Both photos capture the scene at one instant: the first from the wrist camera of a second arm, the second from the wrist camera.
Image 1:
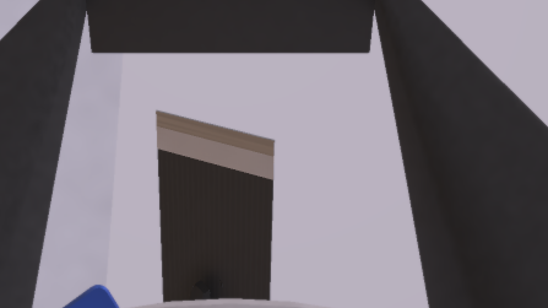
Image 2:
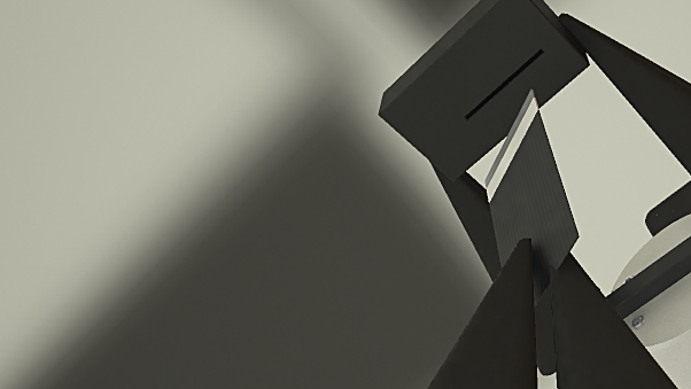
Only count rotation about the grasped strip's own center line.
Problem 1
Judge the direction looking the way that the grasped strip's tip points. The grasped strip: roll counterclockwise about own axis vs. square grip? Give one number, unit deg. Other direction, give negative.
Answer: -29

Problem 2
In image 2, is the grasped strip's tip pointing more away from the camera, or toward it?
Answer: Away
